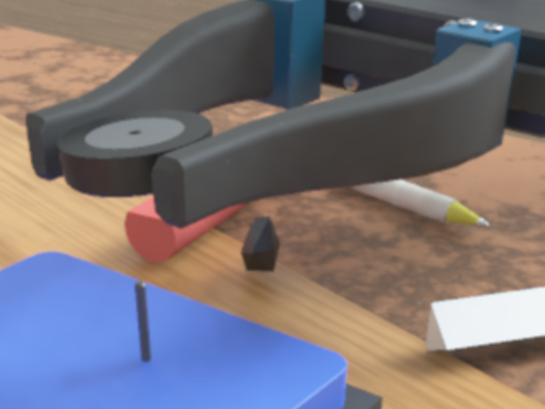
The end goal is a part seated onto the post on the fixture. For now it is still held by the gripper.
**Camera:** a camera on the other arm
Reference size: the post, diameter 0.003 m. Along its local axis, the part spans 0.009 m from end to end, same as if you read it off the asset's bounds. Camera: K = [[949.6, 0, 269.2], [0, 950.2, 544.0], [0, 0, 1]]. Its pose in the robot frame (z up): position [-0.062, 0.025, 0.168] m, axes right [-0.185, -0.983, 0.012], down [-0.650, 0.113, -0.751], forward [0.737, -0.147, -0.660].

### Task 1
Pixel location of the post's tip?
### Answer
(139, 282)
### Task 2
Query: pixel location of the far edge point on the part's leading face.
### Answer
(139, 149)
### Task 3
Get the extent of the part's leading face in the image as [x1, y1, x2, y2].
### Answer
[66, 147, 216, 199]
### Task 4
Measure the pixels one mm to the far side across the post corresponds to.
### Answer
1.7
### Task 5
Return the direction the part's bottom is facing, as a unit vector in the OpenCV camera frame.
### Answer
[0.08, 0.77, 0.63]
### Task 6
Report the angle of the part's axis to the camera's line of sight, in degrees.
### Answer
73°
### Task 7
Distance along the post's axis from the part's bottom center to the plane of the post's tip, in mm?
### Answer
29.0 mm
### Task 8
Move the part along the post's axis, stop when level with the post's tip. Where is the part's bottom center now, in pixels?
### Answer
(149, 284)
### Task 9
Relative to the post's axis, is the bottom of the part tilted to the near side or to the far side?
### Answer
Near side
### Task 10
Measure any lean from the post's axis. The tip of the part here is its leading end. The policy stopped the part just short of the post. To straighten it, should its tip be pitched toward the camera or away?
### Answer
Its tip should be pitched away from the camera.
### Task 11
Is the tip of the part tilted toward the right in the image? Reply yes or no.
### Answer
yes
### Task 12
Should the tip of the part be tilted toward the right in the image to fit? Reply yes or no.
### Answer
no
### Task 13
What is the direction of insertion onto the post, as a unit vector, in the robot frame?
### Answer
[0.00, 0.00, -1.00]
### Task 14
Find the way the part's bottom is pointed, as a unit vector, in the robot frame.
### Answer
[-0.06, -0.09, -0.99]
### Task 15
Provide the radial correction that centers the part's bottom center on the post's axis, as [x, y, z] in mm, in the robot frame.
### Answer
[1.8, 2.5, 0.0]
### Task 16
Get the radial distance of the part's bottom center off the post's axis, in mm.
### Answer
3.0 mm
